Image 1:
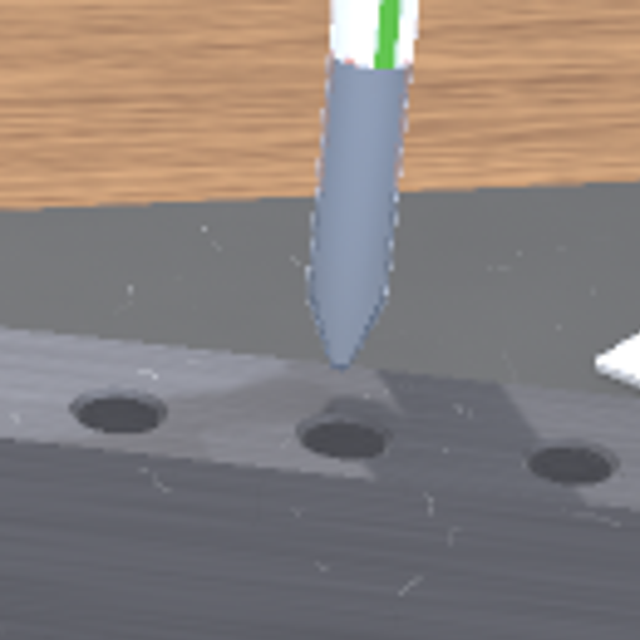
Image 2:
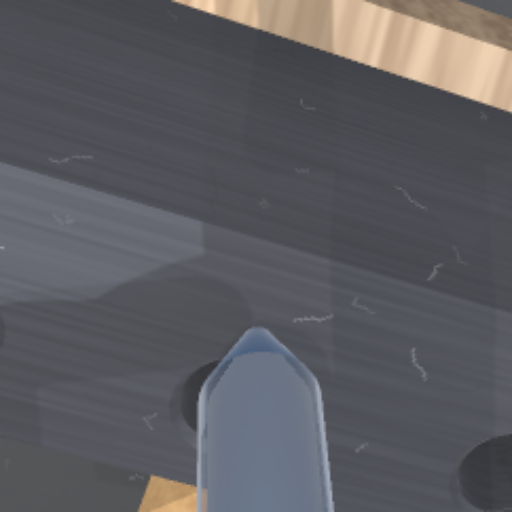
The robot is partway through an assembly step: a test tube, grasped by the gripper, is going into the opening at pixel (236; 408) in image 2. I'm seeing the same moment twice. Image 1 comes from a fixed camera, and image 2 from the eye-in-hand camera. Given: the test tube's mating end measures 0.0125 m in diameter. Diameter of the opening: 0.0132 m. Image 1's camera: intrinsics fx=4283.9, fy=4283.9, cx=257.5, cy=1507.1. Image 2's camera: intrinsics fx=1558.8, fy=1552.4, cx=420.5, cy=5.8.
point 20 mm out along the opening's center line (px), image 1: (353, 314)
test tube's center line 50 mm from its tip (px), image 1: (372, 42)
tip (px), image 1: (339, 366)
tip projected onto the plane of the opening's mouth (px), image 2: (258, 313)
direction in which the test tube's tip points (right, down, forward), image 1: [-0.08, 0.81, 0.58]
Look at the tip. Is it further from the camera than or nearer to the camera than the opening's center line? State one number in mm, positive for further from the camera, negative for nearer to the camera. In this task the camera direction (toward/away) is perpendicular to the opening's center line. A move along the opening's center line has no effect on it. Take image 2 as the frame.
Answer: -13.8
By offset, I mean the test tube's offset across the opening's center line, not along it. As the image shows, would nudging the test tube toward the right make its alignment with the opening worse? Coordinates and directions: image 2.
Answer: Yes
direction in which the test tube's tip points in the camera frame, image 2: [-0.12, -0.38, 0.92]
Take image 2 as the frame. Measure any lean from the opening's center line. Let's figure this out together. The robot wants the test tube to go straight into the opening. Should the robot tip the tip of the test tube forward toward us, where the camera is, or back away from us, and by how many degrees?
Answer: Forward toward us, 5.3 degrees.
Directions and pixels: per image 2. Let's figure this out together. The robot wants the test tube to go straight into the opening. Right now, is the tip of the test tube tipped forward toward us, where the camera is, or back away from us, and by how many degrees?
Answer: Back away from us, 5.3 degrees.
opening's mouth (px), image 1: (344, 435)
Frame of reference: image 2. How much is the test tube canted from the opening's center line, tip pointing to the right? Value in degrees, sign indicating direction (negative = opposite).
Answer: -2.6
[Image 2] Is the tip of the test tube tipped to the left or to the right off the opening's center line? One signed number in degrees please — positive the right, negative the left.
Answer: -2.6
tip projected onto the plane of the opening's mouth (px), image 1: (337, 393)
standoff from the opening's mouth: 4.5 mm
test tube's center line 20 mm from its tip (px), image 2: (262, 459)
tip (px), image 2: (257, 339)
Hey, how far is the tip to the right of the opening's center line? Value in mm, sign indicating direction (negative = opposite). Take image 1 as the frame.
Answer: -1.5
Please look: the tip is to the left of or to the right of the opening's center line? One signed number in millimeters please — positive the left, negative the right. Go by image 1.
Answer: +1.5
